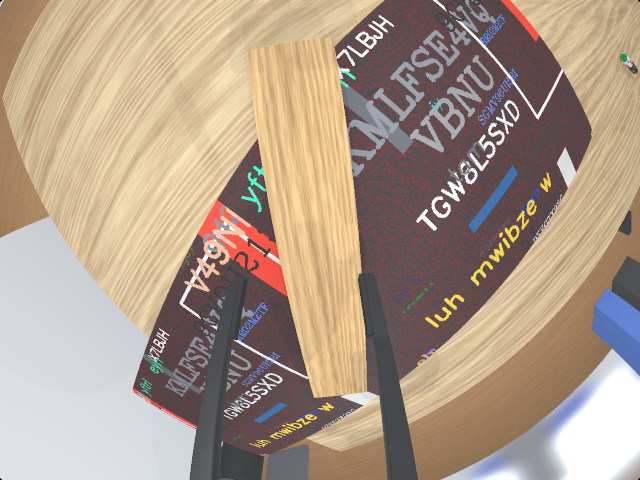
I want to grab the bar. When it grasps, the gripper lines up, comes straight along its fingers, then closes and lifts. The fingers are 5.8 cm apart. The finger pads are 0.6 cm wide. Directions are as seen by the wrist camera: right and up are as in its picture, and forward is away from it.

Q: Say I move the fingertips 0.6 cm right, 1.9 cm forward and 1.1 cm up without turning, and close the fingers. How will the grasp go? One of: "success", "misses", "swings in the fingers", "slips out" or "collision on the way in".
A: success
